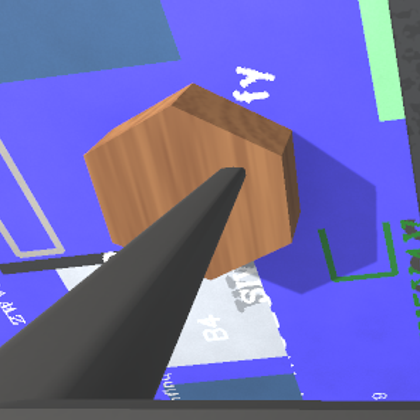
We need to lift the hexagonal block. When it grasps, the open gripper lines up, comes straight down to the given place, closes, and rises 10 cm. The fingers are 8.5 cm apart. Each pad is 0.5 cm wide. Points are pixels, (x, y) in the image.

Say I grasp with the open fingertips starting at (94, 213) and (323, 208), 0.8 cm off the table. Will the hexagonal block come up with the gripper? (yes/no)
yes
